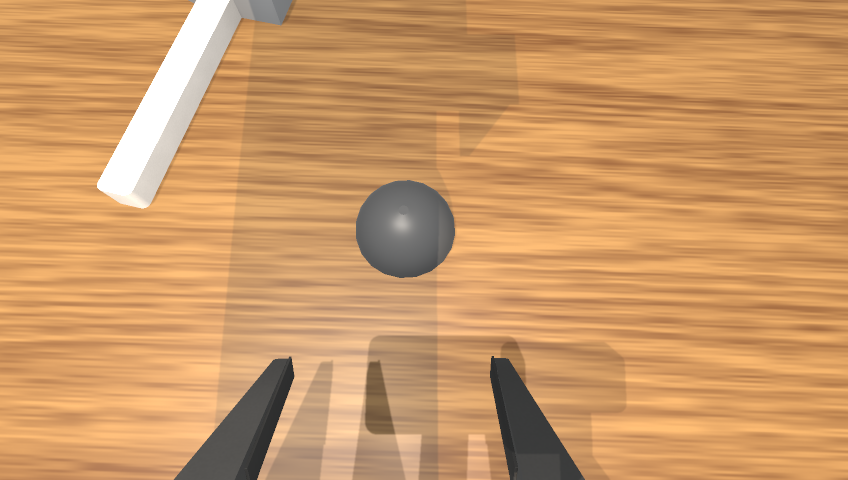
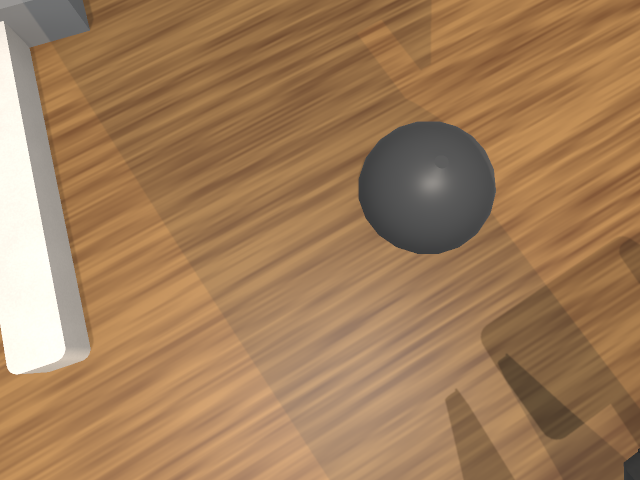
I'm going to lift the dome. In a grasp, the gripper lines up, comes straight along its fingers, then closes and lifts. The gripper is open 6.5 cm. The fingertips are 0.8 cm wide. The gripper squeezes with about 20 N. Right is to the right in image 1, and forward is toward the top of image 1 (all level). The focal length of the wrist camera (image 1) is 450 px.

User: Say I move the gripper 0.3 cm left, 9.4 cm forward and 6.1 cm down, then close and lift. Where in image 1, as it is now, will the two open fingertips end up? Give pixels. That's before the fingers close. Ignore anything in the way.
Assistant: (337, 191) and (460, 191)

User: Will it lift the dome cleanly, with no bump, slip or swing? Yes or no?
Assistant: No
